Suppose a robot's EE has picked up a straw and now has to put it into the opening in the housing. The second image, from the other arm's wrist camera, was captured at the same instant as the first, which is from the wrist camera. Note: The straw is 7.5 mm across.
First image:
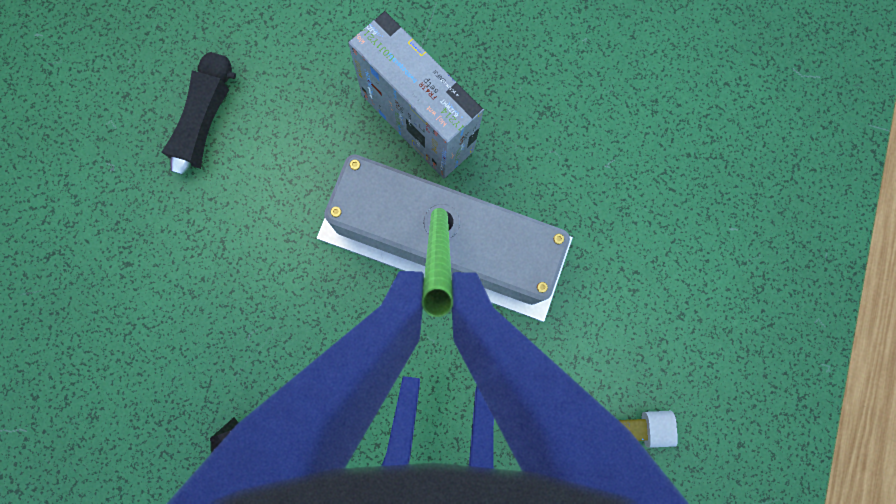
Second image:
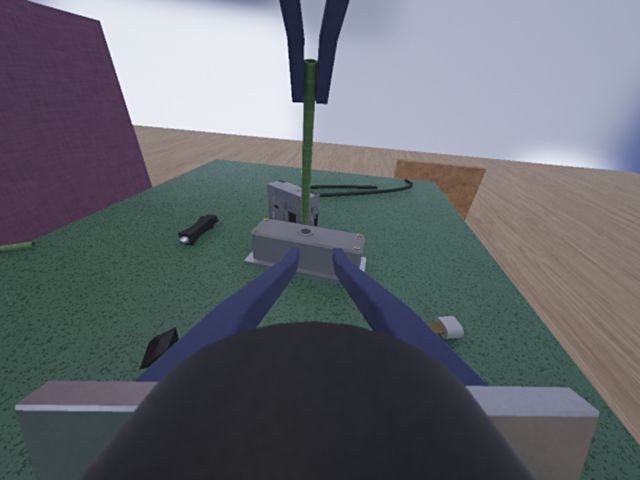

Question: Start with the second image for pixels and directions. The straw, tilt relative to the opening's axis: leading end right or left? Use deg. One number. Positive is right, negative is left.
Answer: 0

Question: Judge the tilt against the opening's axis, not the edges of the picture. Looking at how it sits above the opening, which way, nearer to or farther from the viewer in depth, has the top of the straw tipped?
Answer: Toward the viewer

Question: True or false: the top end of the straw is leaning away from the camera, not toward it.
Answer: False
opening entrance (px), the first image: [441, 221]
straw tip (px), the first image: [439, 216]
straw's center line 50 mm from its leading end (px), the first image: [438, 238]
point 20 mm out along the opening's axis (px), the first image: [443, 212]
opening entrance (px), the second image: [305, 231]
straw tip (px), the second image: [304, 220]
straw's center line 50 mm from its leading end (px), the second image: [306, 179]
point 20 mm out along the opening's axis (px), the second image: [306, 213]
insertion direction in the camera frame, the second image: [-0.06, 0.85, 0.53]
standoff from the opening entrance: 12 mm
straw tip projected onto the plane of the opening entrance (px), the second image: [304, 231]
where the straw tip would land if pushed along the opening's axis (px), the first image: [438, 221]

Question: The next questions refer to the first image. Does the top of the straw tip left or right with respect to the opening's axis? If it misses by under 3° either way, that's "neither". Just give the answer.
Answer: neither

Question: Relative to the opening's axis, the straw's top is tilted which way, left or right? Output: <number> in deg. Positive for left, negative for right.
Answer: 1
